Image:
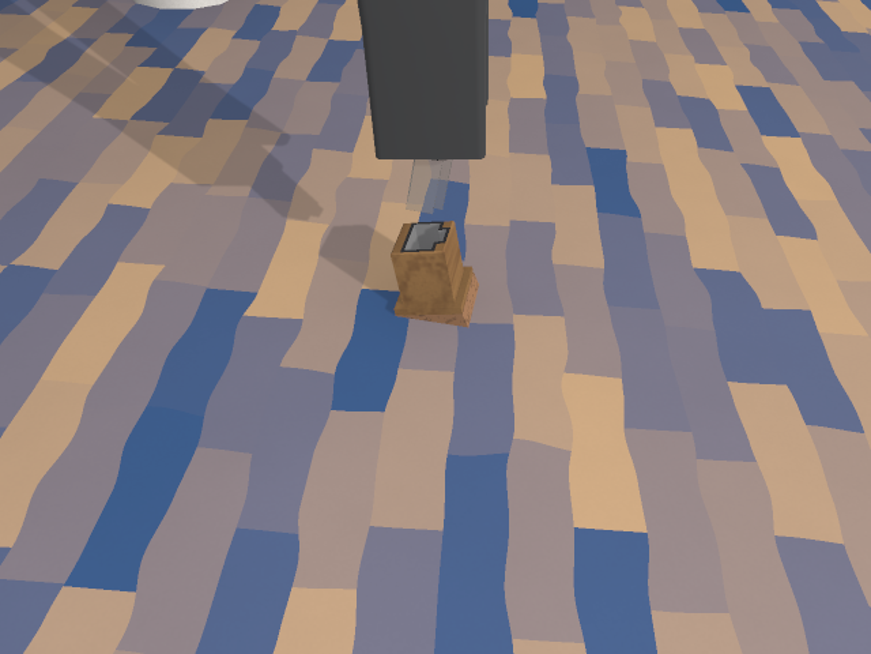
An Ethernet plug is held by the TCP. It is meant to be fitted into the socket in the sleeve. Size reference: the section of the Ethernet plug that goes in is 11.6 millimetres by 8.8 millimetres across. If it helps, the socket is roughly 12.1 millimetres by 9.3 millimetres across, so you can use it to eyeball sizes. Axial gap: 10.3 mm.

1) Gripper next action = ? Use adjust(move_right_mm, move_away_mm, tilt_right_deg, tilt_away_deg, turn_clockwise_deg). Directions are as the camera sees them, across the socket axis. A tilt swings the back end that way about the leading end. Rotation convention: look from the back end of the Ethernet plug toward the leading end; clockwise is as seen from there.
adjust(-1.4, 0.9, -20, 0, 7)
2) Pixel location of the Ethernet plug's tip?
(421, 201)
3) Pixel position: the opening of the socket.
(422, 236)
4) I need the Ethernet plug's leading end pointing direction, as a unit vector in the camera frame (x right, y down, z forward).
[-0.18, 0.79, 0.58]
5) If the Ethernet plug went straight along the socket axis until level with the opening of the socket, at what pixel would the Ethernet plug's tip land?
(428, 237)
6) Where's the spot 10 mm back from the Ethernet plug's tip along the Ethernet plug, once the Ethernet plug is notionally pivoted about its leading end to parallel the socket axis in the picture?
(413, 164)
